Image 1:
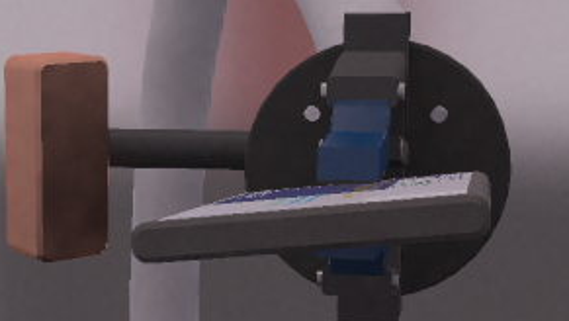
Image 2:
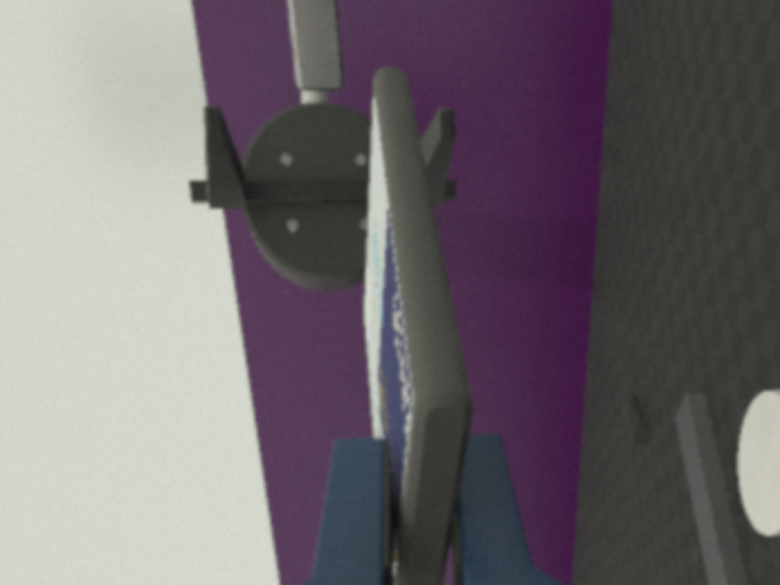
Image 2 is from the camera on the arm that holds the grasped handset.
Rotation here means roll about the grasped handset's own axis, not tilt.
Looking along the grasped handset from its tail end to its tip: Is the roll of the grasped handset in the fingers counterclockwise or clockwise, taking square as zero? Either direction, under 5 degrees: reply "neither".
clockwise
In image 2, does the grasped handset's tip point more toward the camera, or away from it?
away
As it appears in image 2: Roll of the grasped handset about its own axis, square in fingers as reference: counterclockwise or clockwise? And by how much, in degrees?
clockwise, 7 degrees
